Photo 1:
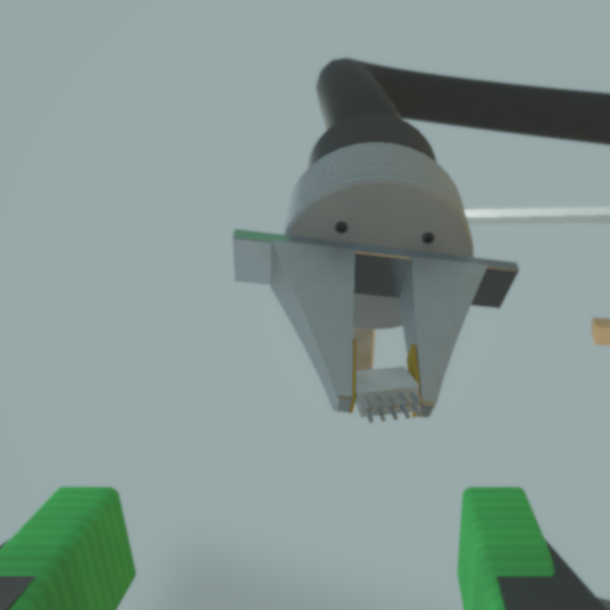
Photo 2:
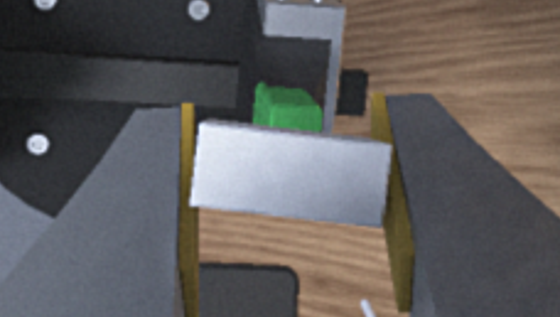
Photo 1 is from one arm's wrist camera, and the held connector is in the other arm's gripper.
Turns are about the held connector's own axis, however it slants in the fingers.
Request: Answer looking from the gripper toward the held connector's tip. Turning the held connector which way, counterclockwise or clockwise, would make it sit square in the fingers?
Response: counterclockwise
